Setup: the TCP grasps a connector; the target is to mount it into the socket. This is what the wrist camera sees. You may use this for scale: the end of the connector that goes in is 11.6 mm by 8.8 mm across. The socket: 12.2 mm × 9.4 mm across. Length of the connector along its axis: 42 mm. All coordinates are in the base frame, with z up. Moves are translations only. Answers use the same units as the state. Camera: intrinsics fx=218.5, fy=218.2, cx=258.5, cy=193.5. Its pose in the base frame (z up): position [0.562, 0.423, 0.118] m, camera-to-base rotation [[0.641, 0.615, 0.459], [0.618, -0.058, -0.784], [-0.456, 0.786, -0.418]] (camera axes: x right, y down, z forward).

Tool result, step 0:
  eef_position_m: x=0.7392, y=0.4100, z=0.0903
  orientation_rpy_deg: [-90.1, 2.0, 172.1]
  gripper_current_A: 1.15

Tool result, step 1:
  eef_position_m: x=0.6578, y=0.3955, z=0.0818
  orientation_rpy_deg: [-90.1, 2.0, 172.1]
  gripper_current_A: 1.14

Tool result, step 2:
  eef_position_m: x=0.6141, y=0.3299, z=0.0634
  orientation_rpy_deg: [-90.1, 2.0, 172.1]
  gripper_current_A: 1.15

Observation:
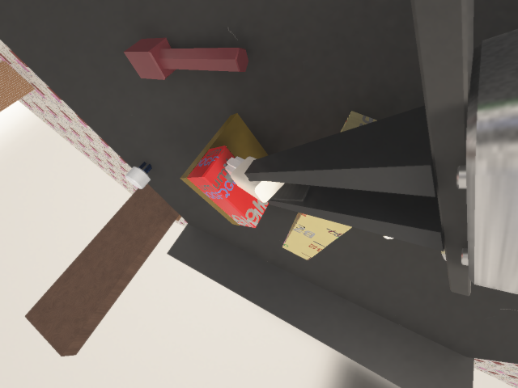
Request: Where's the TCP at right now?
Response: x=0.6141, y=0.3299, z=0.0634
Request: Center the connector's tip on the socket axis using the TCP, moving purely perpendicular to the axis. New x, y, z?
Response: x=0.6196, y=0.3291, z=0.0657
